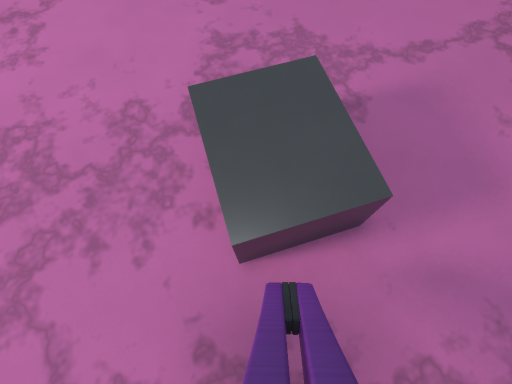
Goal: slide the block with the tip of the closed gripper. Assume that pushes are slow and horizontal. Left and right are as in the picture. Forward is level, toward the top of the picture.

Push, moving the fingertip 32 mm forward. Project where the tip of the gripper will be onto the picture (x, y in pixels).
[284, 206]

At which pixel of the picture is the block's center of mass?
[277, 159]

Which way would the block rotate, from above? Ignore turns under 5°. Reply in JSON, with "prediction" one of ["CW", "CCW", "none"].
{"prediction": "none"}

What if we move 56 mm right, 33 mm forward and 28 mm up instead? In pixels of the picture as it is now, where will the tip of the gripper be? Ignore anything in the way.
[467, 173]

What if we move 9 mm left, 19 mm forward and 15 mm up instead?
[263, 227]
